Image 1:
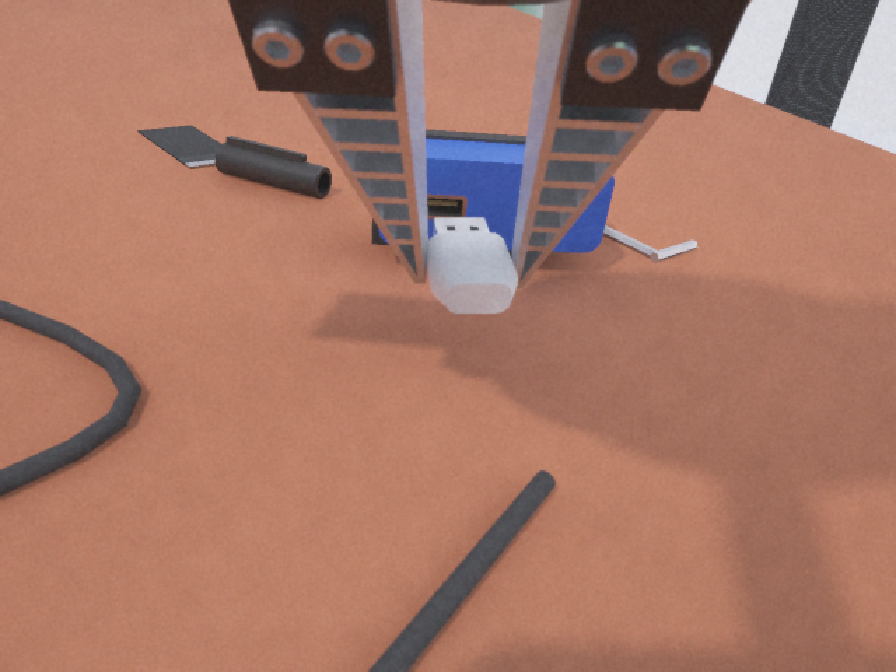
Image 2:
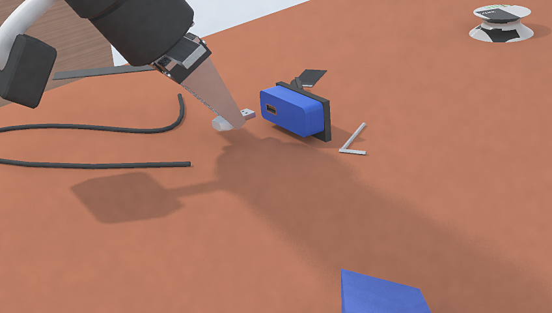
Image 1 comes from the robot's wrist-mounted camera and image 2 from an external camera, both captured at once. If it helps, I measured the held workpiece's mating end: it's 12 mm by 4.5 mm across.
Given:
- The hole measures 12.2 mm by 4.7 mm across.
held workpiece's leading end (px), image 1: (458, 226)
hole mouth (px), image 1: (439, 207)
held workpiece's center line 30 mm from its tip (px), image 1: (477, 293)
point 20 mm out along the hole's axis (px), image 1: (447, 239)
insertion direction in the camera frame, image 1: [-0.12, -0.53, 0.84]
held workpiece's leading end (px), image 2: (251, 112)
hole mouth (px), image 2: (271, 109)
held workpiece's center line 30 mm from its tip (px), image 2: (218, 124)
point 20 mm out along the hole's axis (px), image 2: (250, 116)
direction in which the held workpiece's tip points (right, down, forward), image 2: [0.81, -0.33, 0.48]
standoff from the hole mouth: 20.0 mm
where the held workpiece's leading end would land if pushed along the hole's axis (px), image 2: (272, 105)
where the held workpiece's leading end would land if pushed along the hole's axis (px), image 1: (449, 195)
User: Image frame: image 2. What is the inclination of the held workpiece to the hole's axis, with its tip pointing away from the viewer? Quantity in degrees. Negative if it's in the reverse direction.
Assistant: -1
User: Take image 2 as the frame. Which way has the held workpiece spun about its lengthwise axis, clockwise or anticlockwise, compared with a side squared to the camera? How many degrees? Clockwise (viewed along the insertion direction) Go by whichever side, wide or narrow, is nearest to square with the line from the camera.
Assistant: Can't tell exactly from this view: somewhere between 40° clockwise and 10° clockwise. A closer look or another angle would help.
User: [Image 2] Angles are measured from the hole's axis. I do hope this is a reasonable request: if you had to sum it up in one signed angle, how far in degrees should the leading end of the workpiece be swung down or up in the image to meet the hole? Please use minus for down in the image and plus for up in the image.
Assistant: -3°
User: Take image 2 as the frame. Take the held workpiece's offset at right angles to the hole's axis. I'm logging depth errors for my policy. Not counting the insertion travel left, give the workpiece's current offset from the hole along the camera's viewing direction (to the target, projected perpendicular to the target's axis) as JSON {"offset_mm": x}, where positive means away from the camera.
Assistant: {"offset_mm": -3.5}
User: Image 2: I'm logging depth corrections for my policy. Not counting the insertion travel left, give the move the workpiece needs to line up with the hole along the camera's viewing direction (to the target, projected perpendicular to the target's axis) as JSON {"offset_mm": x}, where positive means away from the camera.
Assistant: {"offset_mm": 3.5}
